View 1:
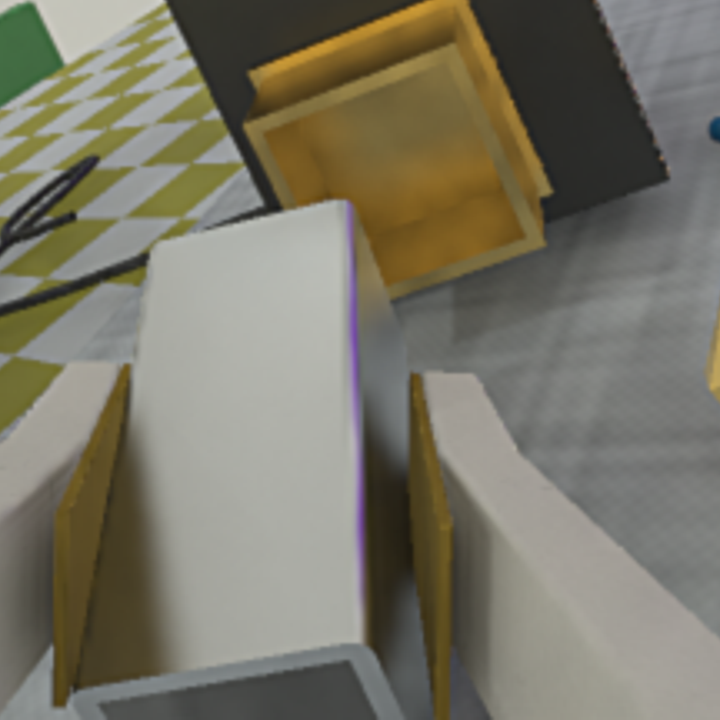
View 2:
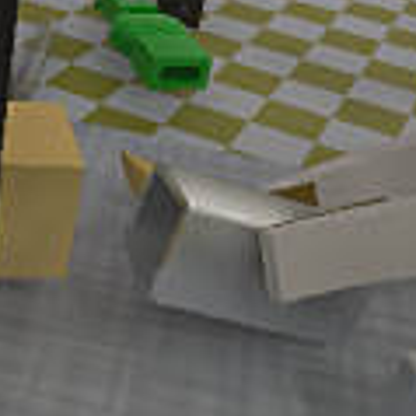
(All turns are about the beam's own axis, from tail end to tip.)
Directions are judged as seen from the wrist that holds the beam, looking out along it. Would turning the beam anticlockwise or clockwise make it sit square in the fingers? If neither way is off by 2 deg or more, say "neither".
clockwise
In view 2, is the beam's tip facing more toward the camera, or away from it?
toward
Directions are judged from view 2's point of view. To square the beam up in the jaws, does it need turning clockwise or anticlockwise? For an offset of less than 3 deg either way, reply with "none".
anticlockwise
